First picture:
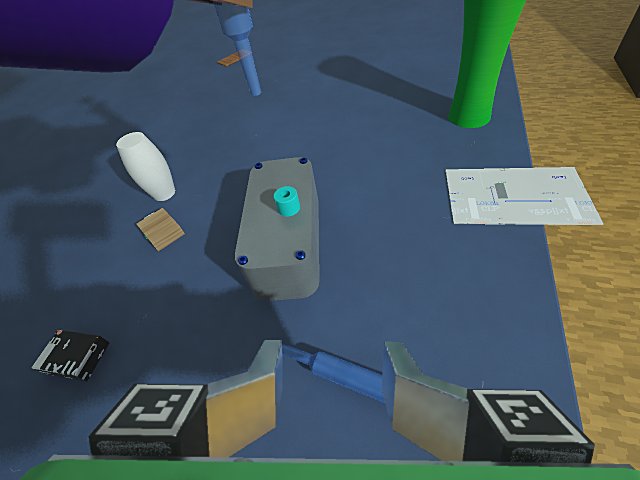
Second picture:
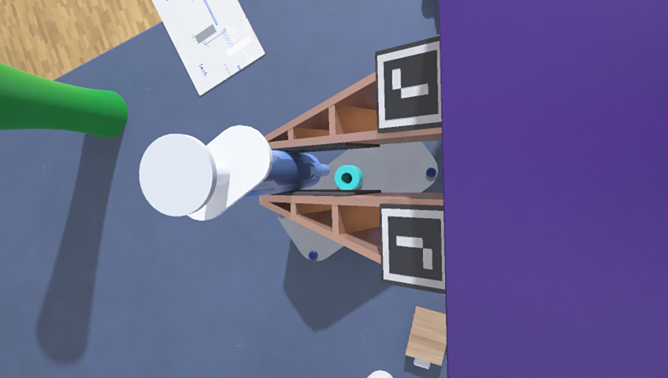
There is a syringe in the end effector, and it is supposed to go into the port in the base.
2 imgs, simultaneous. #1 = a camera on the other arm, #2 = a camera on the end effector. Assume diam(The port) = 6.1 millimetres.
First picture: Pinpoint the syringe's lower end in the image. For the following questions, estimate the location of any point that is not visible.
(256,93)
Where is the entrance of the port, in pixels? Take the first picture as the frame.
(284,193)
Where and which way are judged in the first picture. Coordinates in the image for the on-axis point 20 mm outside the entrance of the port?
(277,165)
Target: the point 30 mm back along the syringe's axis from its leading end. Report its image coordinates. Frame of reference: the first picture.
(233,11)
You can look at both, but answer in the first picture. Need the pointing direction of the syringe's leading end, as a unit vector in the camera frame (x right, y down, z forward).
[0.13, 0.64, 0.76]
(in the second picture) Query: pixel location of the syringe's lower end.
(324,170)
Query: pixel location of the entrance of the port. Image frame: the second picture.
(346,178)
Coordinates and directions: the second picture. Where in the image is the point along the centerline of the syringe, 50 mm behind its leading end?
(276,171)
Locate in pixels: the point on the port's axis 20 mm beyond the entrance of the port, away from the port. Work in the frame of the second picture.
(338,179)
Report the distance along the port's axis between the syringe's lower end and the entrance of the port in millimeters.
63.1 mm
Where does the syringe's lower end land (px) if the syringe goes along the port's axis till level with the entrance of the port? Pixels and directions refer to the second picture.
(354,169)
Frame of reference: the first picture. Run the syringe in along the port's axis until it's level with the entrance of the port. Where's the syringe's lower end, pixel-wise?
(286,201)
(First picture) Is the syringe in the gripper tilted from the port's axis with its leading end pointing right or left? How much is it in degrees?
0.0°
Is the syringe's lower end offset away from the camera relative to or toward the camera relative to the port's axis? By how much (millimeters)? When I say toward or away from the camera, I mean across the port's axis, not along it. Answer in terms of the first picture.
Toward, 6.4 mm
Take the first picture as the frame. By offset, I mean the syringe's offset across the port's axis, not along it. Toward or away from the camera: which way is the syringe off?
Toward the camera
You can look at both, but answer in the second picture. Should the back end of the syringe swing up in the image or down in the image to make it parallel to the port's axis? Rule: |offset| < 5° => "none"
none
